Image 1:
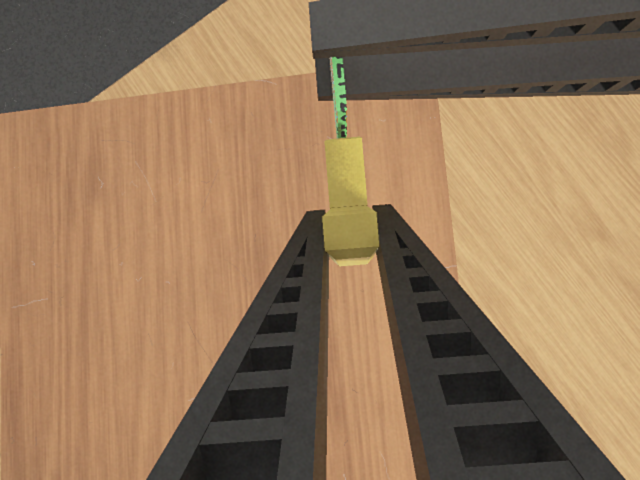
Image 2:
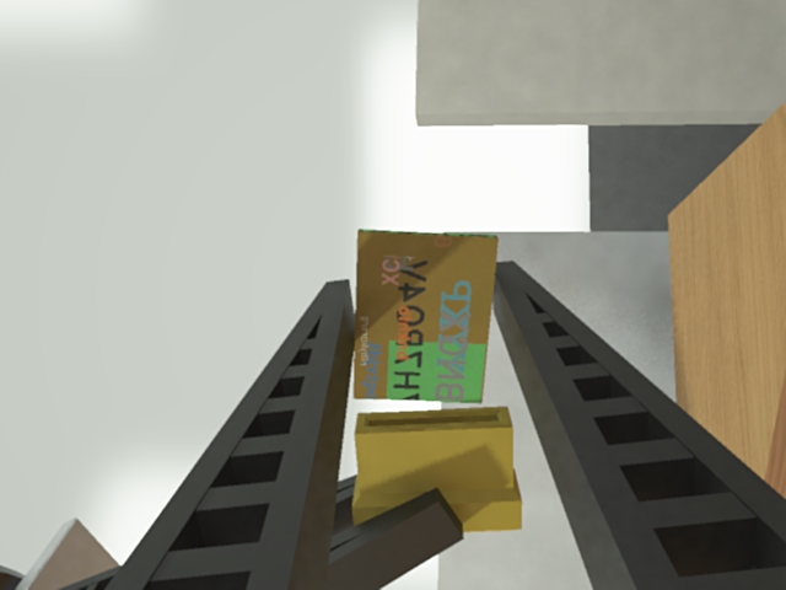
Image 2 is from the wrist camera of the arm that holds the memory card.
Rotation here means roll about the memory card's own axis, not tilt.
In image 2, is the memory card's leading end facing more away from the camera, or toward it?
away

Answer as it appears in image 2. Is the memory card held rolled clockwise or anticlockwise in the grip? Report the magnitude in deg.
0 deg
